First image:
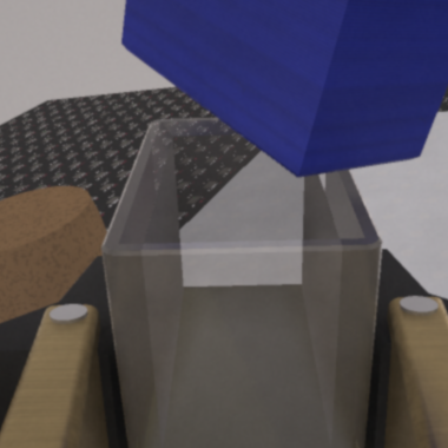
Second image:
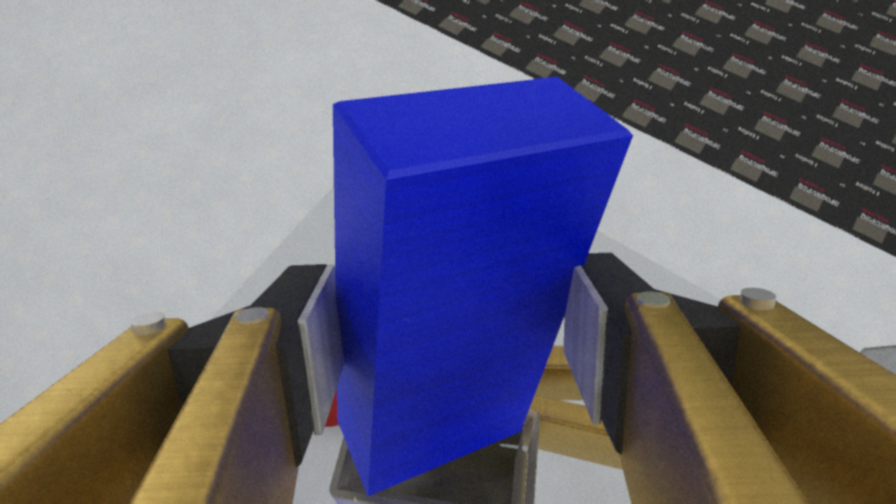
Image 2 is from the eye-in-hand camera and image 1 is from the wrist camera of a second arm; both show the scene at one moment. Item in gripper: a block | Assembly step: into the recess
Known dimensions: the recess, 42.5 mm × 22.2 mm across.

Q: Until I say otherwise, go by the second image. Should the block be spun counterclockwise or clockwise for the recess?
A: Clockwise
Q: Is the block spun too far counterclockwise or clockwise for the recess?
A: Counterclockwise
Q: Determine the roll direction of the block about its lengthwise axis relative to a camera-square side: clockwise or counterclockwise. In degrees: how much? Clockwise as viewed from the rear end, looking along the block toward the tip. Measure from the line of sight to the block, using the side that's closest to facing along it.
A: 35.1° counterclockwise
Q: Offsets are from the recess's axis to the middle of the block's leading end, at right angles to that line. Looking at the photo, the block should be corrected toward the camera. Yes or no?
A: Yes
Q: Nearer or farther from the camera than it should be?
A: farther
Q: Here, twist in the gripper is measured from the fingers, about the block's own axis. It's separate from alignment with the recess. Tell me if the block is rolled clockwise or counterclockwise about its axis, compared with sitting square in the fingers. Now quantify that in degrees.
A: 25.8° counterclockwise
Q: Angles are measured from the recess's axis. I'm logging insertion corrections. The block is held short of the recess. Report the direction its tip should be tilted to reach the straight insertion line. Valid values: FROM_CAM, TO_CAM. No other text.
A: FROM_CAM
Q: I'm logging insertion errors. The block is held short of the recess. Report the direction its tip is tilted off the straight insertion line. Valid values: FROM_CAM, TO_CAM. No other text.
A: TO_CAM
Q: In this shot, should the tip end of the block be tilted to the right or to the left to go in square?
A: It should be tilted to the right.
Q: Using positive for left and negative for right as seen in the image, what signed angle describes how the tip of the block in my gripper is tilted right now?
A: 9.1°
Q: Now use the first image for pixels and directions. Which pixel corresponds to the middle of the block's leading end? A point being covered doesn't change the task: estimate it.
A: (258, 101)
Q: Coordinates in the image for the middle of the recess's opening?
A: (239, 166)
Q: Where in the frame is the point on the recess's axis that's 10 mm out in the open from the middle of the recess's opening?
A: (237, 93)
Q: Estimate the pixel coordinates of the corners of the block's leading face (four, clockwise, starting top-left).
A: (127, 50), (231, 49), (409, 160), (297, 177)
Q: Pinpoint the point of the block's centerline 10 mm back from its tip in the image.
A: (275, 26)
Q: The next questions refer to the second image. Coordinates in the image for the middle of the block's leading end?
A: (430, 428)
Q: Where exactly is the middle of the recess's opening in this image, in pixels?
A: (438, 451)
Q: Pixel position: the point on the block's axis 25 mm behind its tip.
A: (441, 366)
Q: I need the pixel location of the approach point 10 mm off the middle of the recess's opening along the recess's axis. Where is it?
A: (437, 438)
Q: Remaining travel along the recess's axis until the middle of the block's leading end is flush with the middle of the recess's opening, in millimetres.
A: 8.3 mm
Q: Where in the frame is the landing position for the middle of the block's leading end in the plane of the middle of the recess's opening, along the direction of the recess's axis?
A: (431, 439)
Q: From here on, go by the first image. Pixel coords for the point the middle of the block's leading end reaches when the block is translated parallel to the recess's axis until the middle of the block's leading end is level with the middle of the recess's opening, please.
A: (258, 160)
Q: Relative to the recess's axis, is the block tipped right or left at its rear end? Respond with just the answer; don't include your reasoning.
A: Right
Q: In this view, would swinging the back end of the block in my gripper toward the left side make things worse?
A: No
